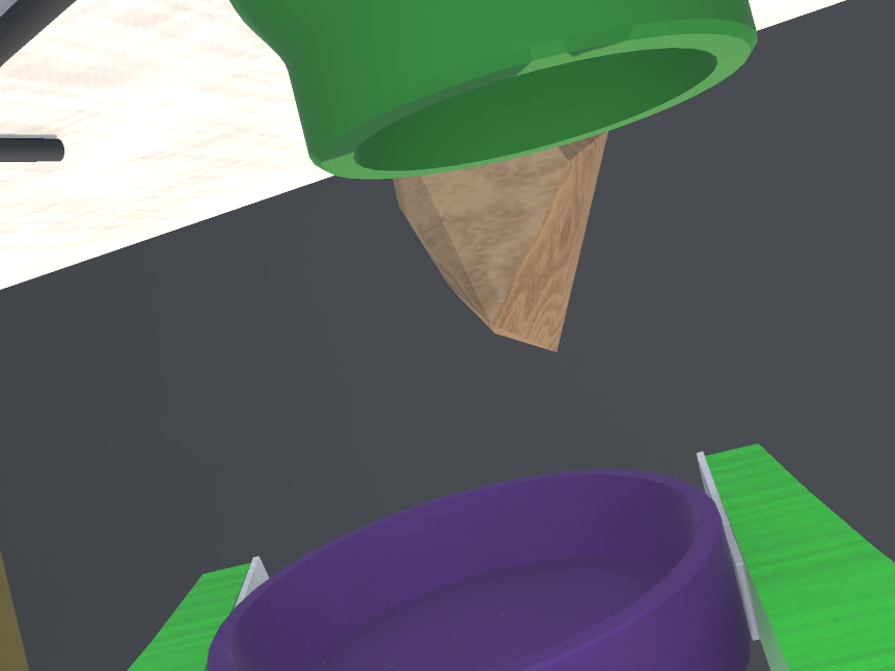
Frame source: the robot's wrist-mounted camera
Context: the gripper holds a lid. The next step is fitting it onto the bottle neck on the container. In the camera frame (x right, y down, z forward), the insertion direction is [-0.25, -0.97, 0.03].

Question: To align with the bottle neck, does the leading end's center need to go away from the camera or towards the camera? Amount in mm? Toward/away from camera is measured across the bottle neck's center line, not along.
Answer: Away, 1.3 mm

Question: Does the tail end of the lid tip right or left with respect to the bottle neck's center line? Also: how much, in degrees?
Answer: Right, 1°

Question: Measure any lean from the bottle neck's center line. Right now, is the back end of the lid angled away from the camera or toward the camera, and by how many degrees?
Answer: Away from the camera, 7 degrees

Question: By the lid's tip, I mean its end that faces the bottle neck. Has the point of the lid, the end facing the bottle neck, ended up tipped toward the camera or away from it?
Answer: Toward the camera

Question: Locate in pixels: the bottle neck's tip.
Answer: (534, 117)

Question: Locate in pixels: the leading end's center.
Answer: (463, 563)

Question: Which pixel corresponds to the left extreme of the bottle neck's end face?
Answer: (325, 170)

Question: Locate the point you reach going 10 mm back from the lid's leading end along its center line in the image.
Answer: (488, 651)

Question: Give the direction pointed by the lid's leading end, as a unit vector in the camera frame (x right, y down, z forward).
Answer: [-0.26, -0.96, -0.09]

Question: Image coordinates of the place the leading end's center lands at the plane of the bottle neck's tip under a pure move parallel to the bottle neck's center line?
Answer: (361, 158)

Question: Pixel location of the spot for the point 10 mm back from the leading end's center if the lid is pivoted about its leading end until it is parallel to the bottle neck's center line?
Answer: (487, 656)
